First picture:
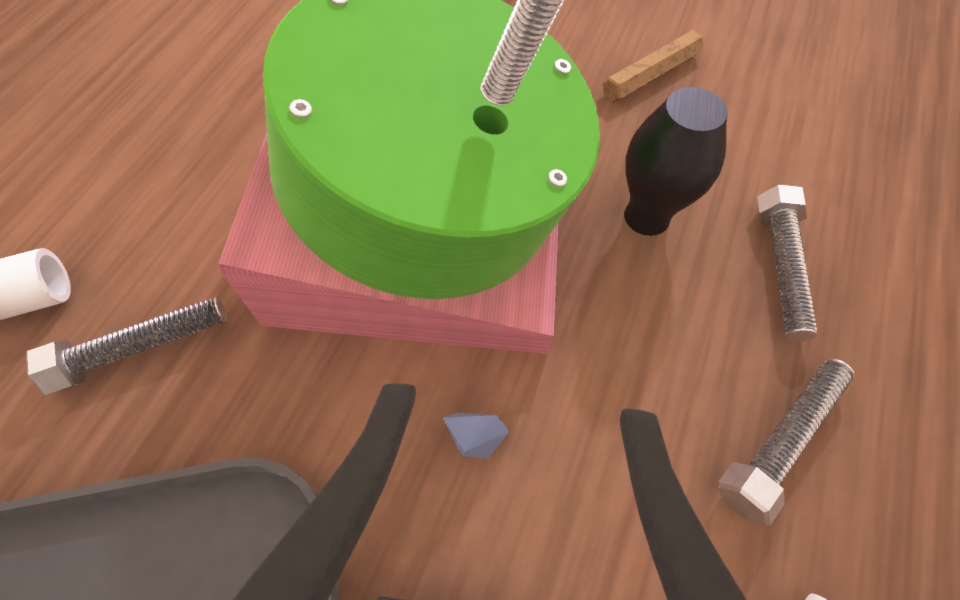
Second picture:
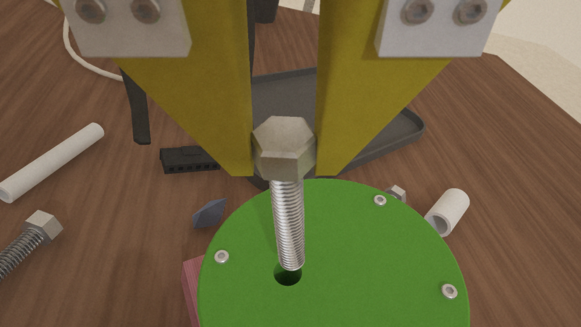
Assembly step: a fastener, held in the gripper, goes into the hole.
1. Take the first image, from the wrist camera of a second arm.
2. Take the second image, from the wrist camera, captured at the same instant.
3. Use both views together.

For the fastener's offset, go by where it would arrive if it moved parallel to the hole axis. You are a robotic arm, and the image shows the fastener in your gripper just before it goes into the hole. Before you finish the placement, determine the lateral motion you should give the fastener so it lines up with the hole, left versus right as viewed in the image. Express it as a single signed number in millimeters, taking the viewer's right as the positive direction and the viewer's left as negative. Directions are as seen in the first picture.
+1.5 mm

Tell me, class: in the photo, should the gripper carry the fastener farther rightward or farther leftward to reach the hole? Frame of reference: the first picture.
It should carry it farther rightward.

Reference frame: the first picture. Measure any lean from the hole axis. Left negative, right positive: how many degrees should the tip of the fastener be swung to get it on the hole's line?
2.8°
